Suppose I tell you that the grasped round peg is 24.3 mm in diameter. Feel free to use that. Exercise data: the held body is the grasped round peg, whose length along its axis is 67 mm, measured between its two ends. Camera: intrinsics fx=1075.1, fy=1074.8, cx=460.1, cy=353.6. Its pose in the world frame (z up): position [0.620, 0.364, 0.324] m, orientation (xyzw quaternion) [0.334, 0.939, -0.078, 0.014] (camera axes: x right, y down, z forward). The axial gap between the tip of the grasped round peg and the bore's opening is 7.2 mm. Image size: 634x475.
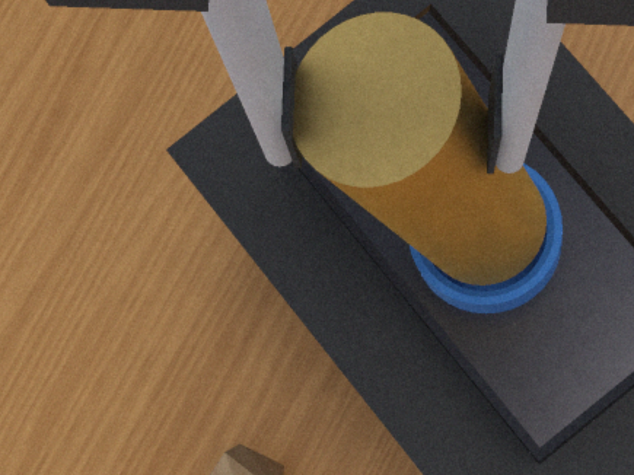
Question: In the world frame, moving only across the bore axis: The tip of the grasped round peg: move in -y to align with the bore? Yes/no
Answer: yes
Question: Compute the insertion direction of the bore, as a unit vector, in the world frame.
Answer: [0.00, 0.00, -1.00]
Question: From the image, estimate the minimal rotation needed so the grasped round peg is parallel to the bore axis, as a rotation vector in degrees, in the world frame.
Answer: [-6, -7, 0]
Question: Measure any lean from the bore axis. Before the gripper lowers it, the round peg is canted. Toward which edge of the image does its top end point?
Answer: Left
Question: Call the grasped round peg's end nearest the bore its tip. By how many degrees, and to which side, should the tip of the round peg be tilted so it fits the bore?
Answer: 10° to the left
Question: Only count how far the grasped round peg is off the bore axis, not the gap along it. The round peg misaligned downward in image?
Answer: Yes
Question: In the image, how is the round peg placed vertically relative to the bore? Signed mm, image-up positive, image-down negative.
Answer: -1 mm
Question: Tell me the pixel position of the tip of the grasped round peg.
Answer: [484, 223]
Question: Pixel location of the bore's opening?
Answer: [484, 228]
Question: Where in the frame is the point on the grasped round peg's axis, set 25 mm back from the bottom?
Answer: [451, 187]
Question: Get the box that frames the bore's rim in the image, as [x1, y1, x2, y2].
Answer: [422, 168, 547, 289]
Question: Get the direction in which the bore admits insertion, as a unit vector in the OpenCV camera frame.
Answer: [0.08, 0.14, 0.99]
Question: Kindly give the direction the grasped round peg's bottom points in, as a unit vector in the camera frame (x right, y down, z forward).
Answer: [0.24, 0.13, 0.96]
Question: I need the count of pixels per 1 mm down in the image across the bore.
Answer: 4.9
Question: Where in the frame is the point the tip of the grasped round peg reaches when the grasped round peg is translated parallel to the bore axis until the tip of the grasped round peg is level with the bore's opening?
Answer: [486, 232]
